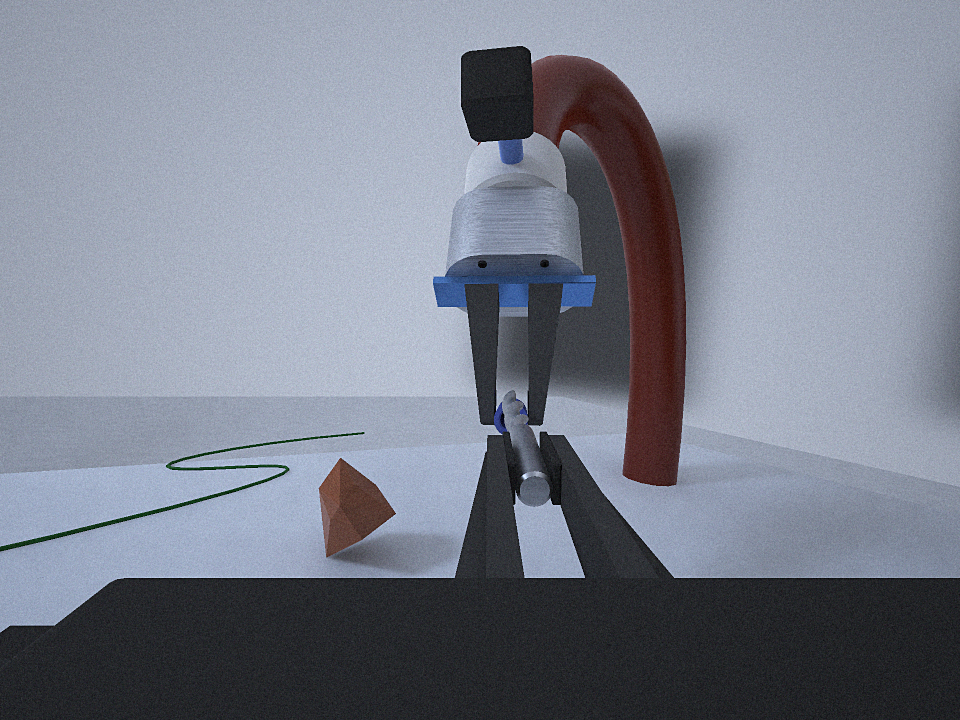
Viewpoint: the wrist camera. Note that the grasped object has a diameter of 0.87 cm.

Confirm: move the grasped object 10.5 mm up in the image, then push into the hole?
Not yet. That move goes the wrong way. Tilt the grasped object's rear end 4° left and 8° up in the image, pivoting on its leading end. Shift the grasped object 10.5 mm down in the image. Then slide it straight in.
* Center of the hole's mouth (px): [510, 419]
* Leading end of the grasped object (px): [511, 399]
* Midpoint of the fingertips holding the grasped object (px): [524, 447]
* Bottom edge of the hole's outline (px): [510, 430]
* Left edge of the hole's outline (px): [500, 419]
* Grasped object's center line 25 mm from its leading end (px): [514, 413]
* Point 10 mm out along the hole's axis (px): [510, 422]

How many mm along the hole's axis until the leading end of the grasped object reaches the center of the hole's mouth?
Can't tell exactly from nearly end-on: roughly 0 to 24 mm. A side view would settle it.
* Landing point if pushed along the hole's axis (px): [511, 397]
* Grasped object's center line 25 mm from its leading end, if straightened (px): [509, 405]
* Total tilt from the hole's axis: 9°
